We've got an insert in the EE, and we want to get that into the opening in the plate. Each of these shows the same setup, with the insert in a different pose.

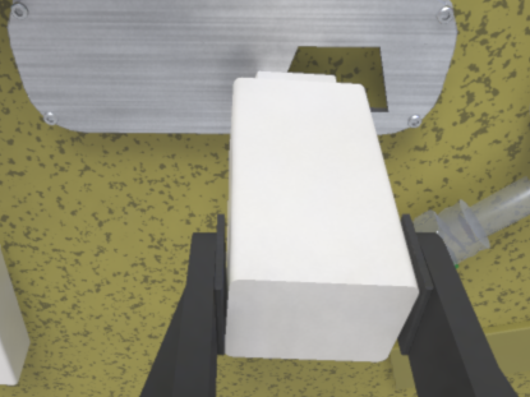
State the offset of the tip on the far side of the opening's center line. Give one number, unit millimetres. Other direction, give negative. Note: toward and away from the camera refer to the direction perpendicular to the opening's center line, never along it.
3.8
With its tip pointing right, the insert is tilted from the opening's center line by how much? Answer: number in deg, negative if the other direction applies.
0
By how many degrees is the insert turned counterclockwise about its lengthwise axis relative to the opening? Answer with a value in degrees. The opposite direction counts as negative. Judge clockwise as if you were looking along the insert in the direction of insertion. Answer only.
-3
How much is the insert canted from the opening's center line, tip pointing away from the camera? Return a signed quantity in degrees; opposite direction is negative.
0
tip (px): [291, 102]
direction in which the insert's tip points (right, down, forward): [0.00, -0.76, 0.65]

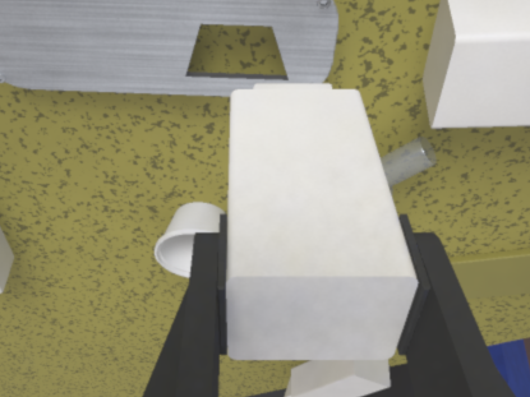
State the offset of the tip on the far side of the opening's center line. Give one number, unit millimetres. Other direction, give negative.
-0.9
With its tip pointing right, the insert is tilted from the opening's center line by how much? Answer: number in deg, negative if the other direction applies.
-3
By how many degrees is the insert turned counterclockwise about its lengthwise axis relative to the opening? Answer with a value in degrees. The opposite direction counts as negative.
0
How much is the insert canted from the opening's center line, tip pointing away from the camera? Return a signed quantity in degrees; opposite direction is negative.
13
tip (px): [290, 112]
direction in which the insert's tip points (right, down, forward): [0.00, -0.72, 0.69]

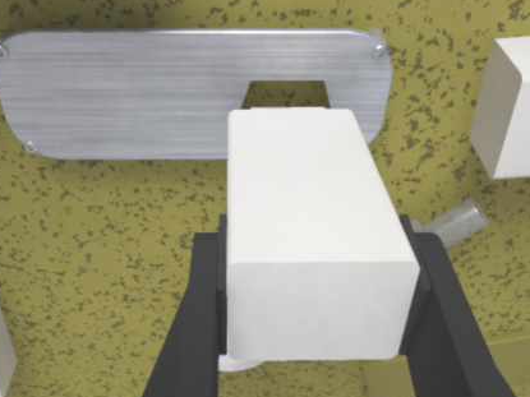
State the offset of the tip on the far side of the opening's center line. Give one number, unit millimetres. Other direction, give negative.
3.1
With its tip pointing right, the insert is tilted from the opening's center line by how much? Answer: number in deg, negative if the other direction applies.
-2
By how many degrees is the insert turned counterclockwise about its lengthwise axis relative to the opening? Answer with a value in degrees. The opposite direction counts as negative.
0
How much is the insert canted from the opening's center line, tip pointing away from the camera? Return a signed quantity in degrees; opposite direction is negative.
7
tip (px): [285, 136]
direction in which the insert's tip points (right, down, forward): [-0.01, -0.63, 0.78]

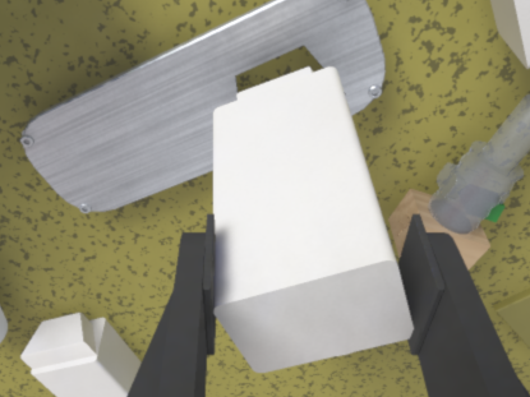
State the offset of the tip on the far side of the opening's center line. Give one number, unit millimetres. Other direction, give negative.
-0.3
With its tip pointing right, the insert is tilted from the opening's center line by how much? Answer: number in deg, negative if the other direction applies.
-2
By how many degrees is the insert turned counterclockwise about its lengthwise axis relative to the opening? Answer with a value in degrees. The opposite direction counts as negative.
-4
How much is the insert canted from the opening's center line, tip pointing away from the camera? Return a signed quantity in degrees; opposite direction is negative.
-2
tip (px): [282, 106]
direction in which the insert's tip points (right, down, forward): [-0.03, -0.74, 0.67]
